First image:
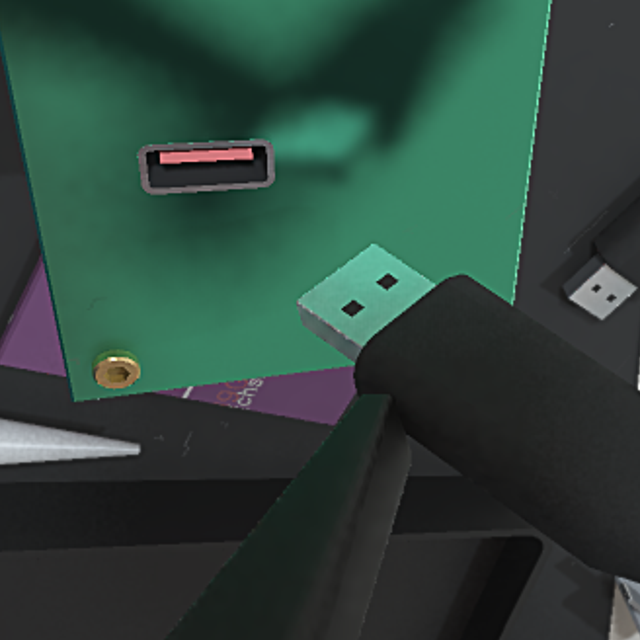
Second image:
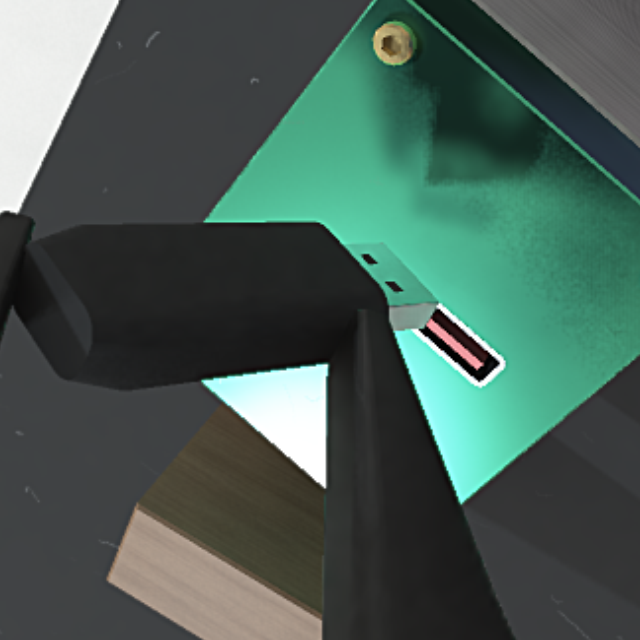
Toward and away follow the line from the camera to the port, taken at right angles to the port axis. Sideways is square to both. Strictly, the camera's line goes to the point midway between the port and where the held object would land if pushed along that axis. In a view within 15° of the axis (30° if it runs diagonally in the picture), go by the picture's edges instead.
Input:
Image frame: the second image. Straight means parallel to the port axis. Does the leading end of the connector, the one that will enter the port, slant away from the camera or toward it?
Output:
away
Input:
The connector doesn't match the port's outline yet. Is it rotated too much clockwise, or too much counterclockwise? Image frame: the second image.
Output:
It's rotated too much counterclockwise.
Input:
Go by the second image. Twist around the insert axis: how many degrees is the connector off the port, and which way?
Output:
13°, counterclockwise
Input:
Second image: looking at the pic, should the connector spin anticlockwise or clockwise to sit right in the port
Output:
clockwise
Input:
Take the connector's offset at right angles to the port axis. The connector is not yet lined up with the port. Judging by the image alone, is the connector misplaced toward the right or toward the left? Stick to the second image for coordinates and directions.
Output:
Toward the left
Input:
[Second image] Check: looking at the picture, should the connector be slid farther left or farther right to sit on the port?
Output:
Farther right
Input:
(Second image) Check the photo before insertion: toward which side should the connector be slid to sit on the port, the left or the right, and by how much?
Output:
The right, 10 mm
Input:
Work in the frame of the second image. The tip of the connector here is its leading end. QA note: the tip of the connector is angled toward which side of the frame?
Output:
Right
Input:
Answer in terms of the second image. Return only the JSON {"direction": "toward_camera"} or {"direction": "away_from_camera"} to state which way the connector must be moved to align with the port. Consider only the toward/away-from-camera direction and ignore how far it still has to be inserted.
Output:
{"direction": "away_from_camera"}
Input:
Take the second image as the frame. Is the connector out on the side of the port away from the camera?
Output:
No
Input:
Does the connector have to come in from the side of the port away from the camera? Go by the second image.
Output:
No
